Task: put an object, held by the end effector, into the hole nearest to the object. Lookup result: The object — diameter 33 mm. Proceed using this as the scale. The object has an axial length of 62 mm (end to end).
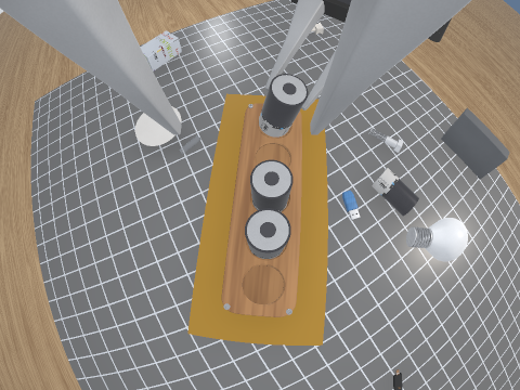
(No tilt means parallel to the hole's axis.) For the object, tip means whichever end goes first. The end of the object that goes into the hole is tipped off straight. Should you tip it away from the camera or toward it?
toward
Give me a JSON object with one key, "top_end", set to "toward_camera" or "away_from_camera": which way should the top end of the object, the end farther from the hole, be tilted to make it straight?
{"top_end": "away_from_camera"}
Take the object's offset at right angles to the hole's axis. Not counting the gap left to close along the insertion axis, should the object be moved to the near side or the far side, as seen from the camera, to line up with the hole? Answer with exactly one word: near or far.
far
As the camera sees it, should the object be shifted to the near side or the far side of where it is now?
the far side
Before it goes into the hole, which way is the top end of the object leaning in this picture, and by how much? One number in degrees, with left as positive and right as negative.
-10°
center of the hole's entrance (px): (274, 124)
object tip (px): (274, 122)
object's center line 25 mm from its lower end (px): (279, 110)
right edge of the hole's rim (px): (291, 125)
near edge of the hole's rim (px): (274, 137)
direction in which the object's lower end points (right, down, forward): [-0.14, 0.41, 0.90]
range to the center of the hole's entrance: 27.7 cm
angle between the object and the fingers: 69 deg
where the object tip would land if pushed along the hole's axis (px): (274, 125)
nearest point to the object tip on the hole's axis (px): (275, 120)
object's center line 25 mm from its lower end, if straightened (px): (275, 107)
